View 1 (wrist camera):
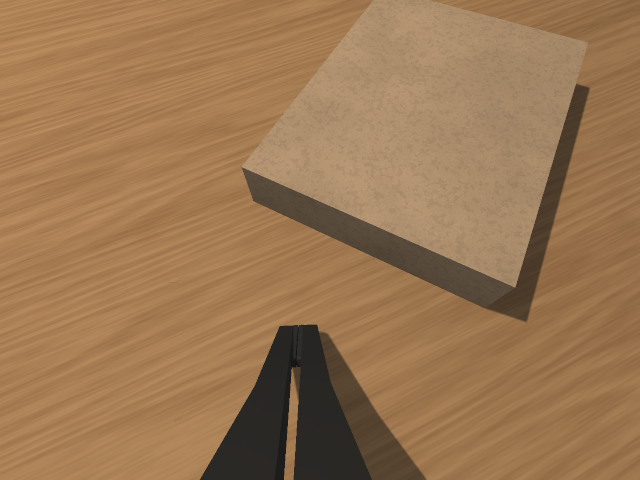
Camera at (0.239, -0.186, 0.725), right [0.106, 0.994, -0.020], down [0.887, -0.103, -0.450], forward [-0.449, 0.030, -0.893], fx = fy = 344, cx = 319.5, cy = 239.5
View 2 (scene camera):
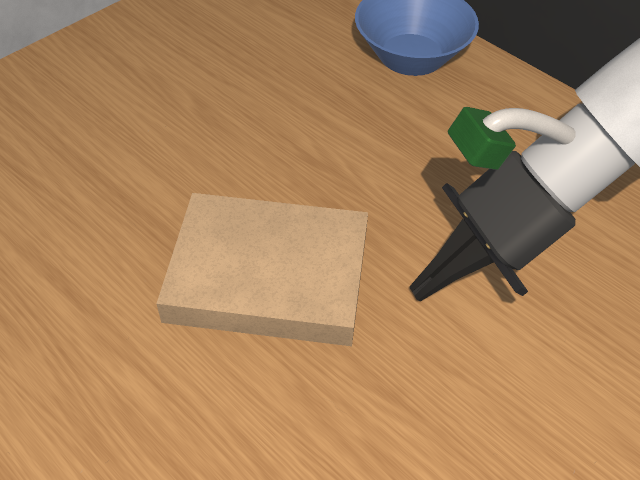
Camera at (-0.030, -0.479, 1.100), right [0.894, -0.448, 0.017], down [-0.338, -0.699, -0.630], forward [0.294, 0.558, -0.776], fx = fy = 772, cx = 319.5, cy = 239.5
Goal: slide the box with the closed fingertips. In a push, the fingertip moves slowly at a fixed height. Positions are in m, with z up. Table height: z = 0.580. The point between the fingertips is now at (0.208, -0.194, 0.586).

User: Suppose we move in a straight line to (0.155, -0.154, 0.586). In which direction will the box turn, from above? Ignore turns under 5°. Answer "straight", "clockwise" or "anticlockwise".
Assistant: straight

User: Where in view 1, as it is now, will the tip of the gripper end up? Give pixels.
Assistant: (374, 207)

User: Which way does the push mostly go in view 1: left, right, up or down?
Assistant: up

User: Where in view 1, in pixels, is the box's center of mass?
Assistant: (424, 119)

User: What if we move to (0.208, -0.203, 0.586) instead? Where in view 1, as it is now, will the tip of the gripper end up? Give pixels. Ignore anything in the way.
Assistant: (276, 331)
